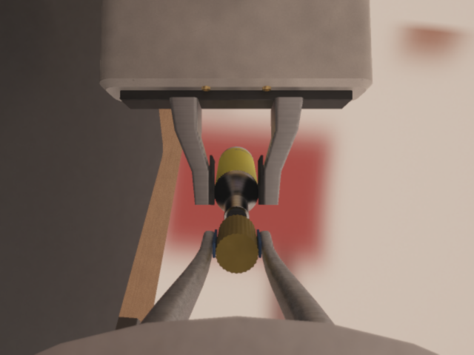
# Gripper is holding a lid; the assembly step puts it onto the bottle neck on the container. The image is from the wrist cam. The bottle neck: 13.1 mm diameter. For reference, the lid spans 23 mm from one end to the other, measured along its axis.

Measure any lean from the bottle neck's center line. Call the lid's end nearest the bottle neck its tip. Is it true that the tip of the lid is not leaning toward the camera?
Yes

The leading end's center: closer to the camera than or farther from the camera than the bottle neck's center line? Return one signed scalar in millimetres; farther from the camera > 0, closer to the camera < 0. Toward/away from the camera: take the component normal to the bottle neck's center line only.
-0.2

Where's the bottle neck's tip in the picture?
x=236, y=217

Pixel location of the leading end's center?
x=237, y=232

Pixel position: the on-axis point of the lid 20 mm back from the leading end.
x=237, y=250

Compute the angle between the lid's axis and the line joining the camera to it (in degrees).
21.6°

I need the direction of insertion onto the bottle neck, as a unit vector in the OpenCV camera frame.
[0.00, -0.34, 0.94]

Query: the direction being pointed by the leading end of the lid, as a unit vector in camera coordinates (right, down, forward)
[0.00, -0.21, 0.98]

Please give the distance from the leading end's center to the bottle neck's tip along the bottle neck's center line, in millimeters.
15.7 mm

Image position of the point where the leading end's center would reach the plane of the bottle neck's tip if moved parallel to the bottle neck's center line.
x=236, y=217
